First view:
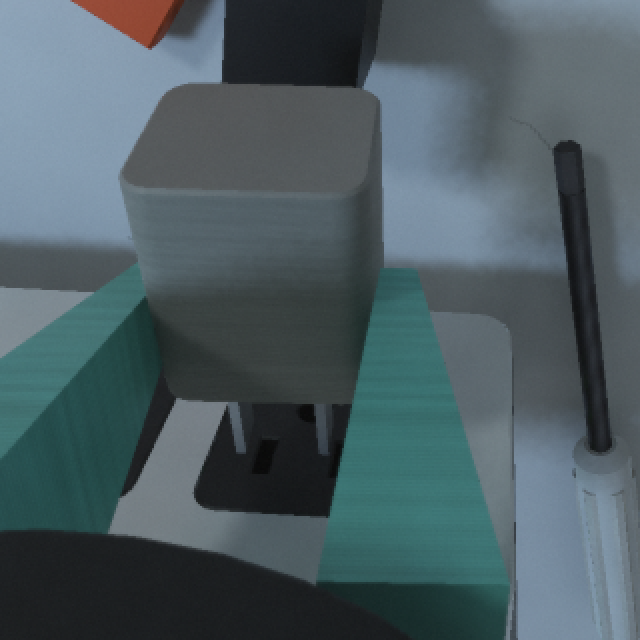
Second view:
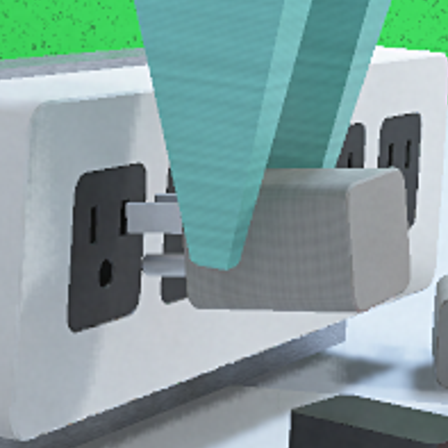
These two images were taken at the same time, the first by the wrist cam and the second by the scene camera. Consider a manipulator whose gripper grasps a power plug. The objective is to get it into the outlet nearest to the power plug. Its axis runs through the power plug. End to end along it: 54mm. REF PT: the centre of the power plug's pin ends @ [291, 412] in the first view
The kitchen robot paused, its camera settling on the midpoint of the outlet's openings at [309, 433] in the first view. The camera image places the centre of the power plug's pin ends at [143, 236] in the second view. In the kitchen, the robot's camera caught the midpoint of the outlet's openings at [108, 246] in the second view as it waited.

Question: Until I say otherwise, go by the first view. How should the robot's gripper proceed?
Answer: Swing the power plug's rear end 7° away from the camera, pivoting on its tip. Roll it 3° clockwise, as seen from its rear end. Shift the power plug 3 mm right and 2 mm away from the camera. Then push it straight in.
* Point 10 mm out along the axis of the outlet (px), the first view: [306, 388]
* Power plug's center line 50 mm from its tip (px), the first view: [261, 159]
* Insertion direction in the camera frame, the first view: [-0.04, 0.88, 0.47]
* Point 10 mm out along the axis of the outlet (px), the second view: [149, 252]
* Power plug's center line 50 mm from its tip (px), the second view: [361, 238]
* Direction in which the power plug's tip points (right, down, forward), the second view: [-0.87, 0.04, 0.49]
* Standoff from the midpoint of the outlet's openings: 7 mm
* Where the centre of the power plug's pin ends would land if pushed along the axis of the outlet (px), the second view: [113, 232]
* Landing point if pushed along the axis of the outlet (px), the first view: [293, 445]
